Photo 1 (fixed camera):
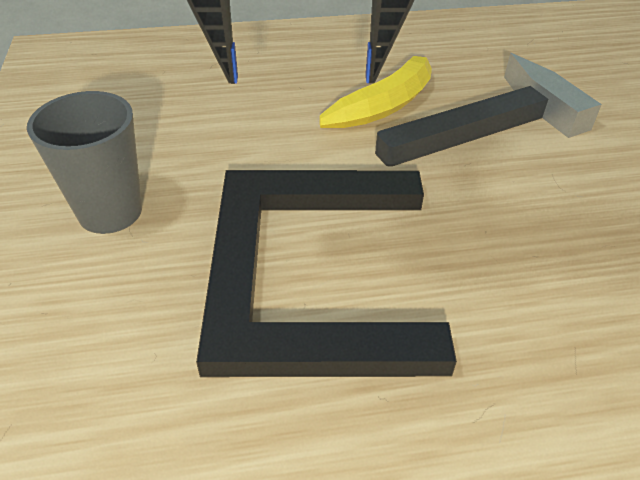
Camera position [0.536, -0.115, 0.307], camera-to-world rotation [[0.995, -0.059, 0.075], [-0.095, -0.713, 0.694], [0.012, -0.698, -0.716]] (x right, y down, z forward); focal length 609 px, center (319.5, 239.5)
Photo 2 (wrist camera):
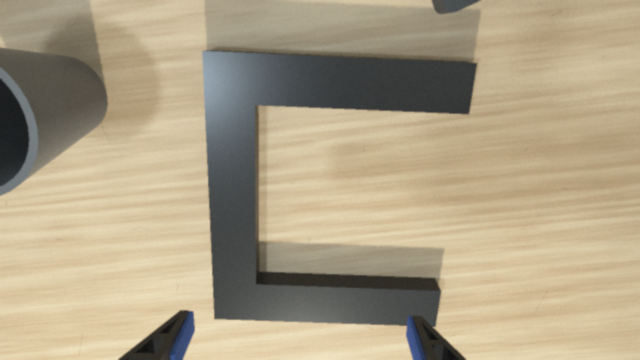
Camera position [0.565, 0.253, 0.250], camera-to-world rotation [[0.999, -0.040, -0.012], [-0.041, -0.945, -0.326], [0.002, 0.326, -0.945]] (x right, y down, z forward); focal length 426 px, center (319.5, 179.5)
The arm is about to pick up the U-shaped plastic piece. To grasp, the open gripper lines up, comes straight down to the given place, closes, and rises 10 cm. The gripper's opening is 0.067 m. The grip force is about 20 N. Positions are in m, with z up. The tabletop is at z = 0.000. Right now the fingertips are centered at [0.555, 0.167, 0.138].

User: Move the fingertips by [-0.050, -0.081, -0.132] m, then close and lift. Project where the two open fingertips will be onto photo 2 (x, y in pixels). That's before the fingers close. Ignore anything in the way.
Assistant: [191, 299] and [291, 302]

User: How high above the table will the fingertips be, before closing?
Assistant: 0.006 m

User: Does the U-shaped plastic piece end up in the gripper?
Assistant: No.

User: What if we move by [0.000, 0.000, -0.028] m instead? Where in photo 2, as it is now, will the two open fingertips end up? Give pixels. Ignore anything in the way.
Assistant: [215, 273] and [392, 277]

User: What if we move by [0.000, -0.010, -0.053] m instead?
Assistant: [230, 261] and [382, 265]
